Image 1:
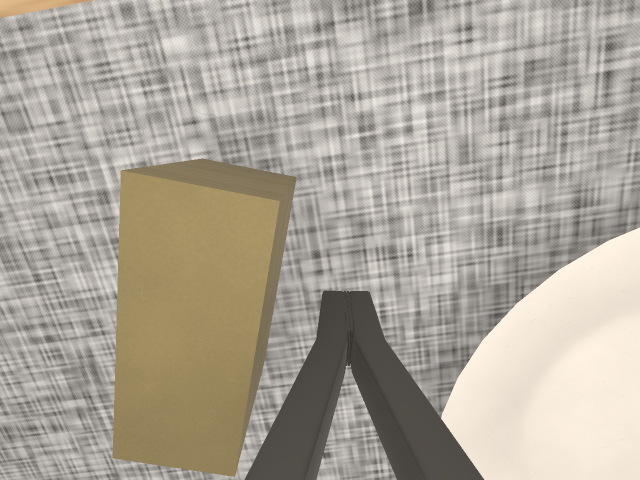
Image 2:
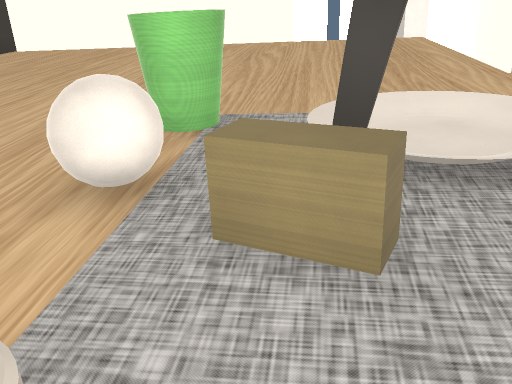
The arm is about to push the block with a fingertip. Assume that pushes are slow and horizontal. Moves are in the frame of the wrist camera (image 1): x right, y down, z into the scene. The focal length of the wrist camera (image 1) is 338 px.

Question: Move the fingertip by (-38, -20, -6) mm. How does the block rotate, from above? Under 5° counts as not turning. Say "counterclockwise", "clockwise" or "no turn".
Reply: counterclockwise

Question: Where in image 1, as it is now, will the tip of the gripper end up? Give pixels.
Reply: (244, 257)

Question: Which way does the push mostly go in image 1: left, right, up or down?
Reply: left

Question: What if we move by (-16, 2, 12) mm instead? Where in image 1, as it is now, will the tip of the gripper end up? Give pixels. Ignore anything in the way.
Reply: (305, 307)

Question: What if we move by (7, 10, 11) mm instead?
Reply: (360, 326)
